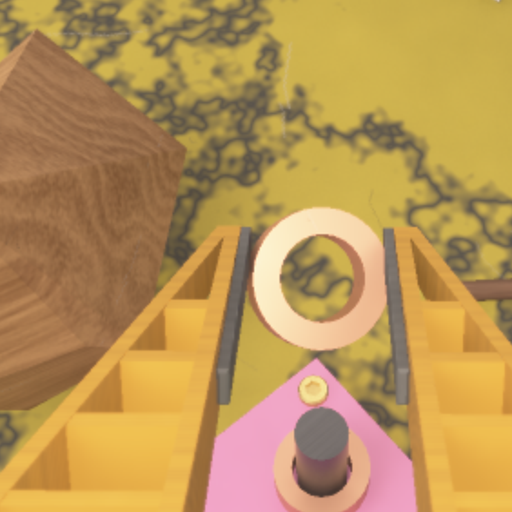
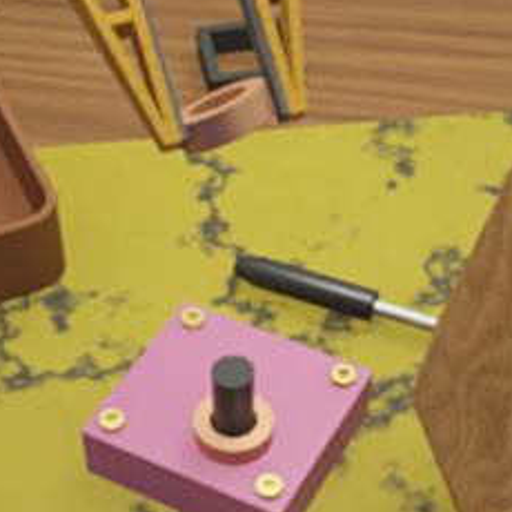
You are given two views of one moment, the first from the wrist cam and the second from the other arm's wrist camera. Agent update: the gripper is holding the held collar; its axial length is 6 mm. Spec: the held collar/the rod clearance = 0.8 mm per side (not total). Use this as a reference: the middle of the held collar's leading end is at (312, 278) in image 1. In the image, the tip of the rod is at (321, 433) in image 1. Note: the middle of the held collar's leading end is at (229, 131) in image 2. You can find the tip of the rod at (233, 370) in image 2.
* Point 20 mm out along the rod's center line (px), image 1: (321, 386)
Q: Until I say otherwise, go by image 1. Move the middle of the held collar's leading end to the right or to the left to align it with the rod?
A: Right
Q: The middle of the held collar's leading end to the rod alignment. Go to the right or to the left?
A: Right
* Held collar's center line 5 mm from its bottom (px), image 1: (321, 278)
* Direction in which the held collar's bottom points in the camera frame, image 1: [-0.24, 0.16, 0.96]
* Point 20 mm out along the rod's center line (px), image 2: (232, 305)
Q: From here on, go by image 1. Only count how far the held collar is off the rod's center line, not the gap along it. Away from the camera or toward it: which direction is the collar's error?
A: Toward the camera.
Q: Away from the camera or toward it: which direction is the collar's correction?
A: Away from the camera.
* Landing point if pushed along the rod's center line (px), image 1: (316, 448)
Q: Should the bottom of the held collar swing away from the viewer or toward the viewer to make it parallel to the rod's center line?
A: Toward
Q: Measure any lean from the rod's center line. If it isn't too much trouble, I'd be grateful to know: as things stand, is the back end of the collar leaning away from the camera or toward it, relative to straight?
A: Toward
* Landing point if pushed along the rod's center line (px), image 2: (232, 360)
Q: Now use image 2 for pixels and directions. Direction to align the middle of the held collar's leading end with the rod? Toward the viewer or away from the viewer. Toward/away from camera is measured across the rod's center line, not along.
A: Toward
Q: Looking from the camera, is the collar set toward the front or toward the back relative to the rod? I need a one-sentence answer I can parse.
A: It is set toward the back.
